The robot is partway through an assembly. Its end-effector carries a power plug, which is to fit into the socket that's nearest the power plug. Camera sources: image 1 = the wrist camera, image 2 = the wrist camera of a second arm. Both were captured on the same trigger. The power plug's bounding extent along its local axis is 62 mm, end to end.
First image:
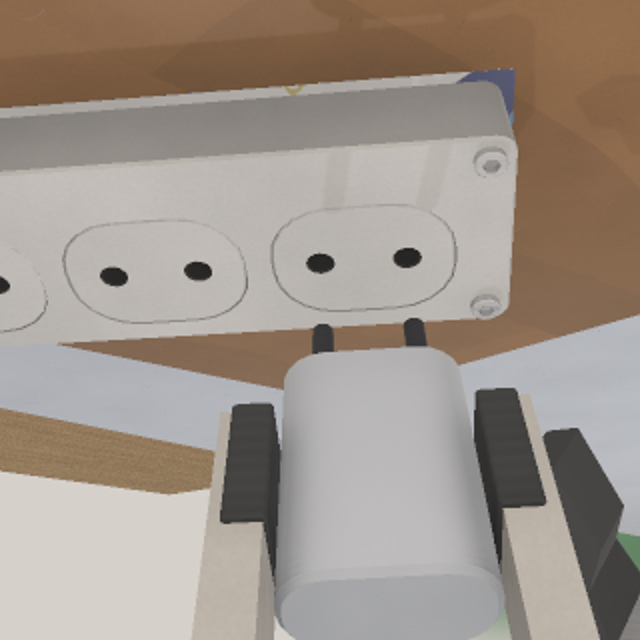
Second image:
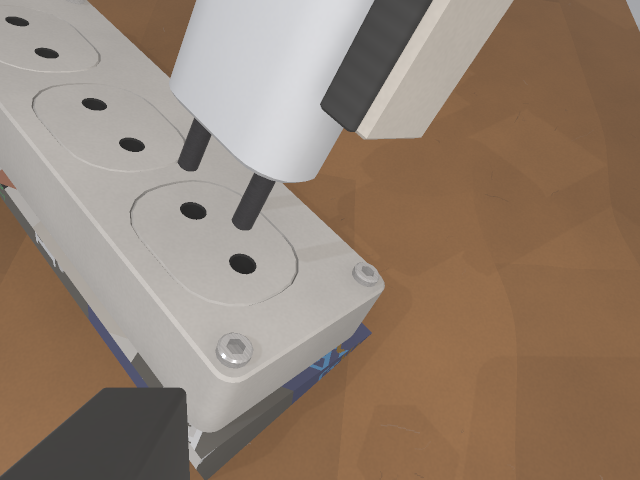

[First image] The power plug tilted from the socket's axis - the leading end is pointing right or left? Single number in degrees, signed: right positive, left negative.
-1

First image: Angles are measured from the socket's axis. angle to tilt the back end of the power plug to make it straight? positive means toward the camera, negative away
-8°

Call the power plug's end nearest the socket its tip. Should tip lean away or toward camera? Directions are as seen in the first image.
toward

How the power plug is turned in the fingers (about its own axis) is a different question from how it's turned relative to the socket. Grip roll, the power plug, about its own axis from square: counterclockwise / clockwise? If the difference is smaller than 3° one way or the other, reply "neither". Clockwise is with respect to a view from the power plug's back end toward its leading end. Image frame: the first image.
neither

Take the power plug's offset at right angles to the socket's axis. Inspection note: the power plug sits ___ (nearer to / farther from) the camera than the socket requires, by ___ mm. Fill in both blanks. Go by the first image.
Farther from, 5 mm

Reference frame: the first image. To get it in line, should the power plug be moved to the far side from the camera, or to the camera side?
To the camera side, 5 mm.
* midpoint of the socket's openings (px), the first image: (363, 260)
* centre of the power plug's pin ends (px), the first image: (368, 326)
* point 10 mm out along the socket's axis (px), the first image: (365, 295)
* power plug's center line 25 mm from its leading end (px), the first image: (375, 419)
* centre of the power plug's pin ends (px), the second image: (213, 194)
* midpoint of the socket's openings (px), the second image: (217, 236)
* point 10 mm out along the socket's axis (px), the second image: (228, 203)
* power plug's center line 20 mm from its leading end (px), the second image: (250, 110)
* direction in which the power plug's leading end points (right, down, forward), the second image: [-0.46, 0.73, 0.51]
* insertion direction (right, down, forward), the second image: [-0.36, 0.71, 0.61]
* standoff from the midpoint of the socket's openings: 14 mm
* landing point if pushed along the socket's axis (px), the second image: (198, 243)
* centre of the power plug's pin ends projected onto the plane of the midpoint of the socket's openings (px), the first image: (365, 277)

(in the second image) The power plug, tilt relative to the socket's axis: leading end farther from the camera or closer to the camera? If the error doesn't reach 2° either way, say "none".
closer

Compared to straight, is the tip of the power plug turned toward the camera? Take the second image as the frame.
Yes
